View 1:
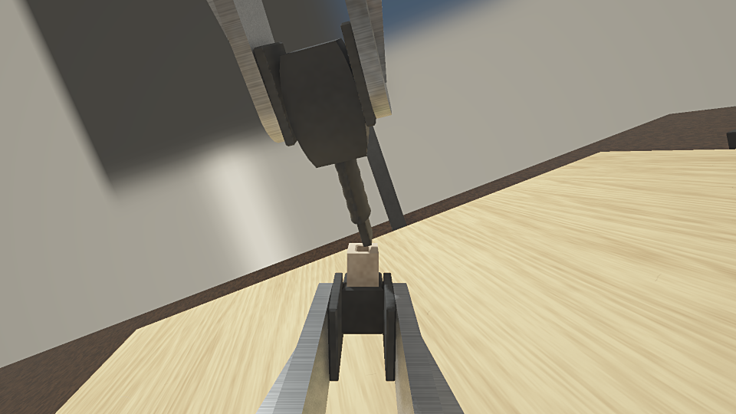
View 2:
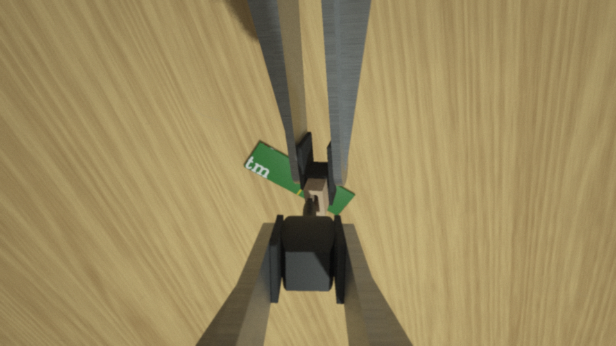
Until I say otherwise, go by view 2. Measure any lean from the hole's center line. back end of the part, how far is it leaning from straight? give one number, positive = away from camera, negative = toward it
-22°
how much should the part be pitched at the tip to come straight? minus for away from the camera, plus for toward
+22°
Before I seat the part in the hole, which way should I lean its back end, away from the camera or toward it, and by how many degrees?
Away from the camera, by 22 degrees.
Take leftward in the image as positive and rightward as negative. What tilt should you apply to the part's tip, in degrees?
-7°
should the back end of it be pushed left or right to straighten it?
left
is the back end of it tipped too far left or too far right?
right
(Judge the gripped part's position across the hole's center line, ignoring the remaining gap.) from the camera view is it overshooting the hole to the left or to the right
to the left
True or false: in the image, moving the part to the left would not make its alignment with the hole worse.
False
